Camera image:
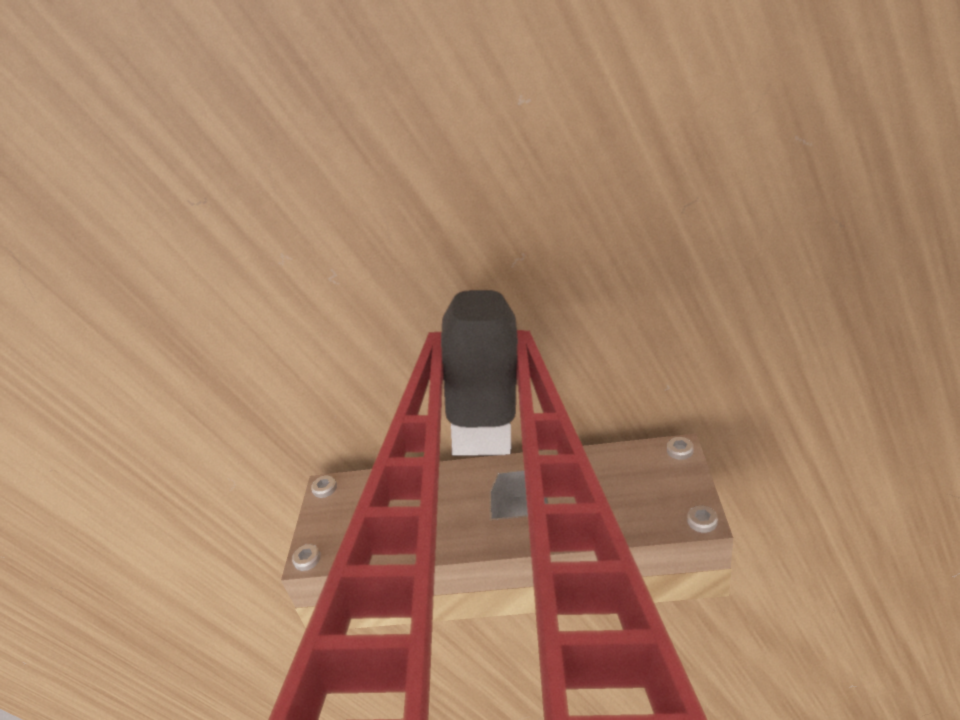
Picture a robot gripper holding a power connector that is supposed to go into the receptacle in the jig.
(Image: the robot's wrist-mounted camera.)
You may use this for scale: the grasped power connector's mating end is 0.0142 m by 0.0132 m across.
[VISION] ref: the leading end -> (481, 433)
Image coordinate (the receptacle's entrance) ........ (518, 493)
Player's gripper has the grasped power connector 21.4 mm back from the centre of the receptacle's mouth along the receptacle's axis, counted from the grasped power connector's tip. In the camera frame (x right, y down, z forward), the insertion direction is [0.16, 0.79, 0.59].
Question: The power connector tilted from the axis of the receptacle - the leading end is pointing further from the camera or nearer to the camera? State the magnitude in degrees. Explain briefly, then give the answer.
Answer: If it were straight, the power connector would be seen about 48° from end-on
It's seen about 46° from end-on
Its back end leans 48 - 46 = 2° nearer to the camera, so its leading end points further from the camera
Answer: further, 2°
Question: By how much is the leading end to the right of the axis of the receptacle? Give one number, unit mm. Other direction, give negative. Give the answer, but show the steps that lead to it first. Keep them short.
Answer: Leading end at (481, 433), receptacle at (518, 493)
Gap along the axis ≈ 21.4 mm
Pushed straight in, it lands at (494, 494)
Its miss has a component of 23.8 px to the left
Scale that way ≈ 3.92 px/mm
Offset = 23.8 / 3.92 = 6.1 mm
Answer: -6.1
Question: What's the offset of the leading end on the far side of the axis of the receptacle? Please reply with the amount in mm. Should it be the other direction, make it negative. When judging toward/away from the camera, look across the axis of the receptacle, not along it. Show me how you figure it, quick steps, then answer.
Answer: Leading end at (481, 433), receptacle at (518, 493)
Gap along the axis ≈ 21.4 mm
Pushed straight in, it lands at (494, 494)
Its miss has a component of 3.5 px further from the camera
Scale that way ≈ 2.94 px/mm
Offset = 3.5 / 2.94 = 1.2 mm
Answer: 1.2
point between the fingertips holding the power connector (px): (479, 341)
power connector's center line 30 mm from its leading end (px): (479, 331)
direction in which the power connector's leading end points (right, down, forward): [0.01, 0.79, 0.62]
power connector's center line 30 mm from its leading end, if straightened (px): (458, 330)
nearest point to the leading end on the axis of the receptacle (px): (506, 432)
